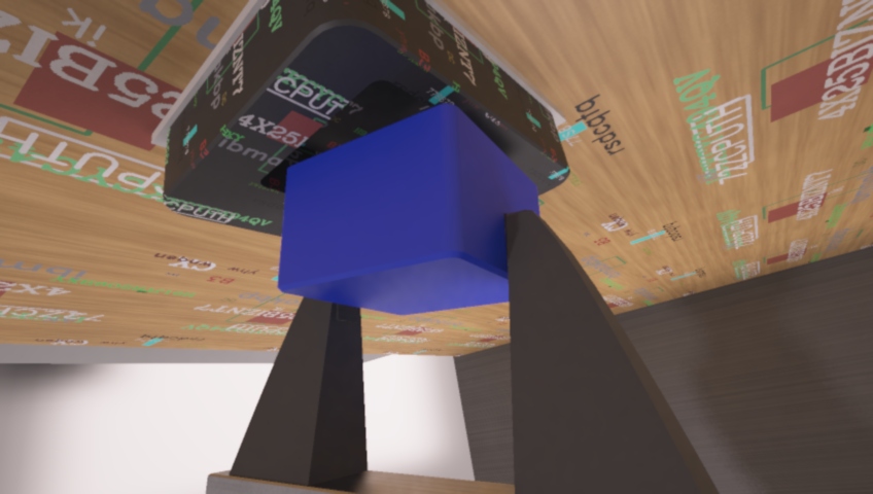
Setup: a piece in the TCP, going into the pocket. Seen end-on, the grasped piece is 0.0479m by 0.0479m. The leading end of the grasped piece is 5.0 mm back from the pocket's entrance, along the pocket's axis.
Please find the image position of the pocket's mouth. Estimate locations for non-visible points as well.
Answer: [387, 170]
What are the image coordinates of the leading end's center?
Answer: [419, 176]
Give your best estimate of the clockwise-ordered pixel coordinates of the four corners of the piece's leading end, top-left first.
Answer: [288, 166], [449, 100], [535, 185], [401, 221]
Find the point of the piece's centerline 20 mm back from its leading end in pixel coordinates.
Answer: [420, 250]
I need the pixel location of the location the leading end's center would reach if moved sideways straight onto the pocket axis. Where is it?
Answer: [389, 186]
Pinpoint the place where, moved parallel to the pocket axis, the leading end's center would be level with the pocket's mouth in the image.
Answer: [416, 160]
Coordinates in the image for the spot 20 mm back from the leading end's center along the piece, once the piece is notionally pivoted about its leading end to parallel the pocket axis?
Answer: [431, 247]
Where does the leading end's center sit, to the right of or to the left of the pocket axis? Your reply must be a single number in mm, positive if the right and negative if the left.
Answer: +8.1
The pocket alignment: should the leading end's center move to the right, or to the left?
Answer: left
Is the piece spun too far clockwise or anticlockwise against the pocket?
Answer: clockwise
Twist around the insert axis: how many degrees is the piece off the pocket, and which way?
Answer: 8.4°, clockwise
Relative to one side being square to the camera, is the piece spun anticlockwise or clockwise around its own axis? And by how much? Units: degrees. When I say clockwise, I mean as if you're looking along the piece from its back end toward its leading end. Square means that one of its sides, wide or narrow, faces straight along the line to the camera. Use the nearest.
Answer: 34.5 degrees anticlockwise
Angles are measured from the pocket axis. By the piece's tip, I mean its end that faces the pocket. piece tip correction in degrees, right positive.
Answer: -8.0
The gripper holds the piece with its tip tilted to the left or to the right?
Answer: The tip is tilted to the right.
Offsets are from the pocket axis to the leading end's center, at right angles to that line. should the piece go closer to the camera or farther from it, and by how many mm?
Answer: farther from the camera, 2.5 mm
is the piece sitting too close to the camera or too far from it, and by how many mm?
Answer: too close to the camera, 2.5 mm
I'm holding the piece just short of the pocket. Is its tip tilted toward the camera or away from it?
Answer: Toward the camera.
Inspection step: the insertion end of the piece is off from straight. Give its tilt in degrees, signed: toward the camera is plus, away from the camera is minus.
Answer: 4.3°
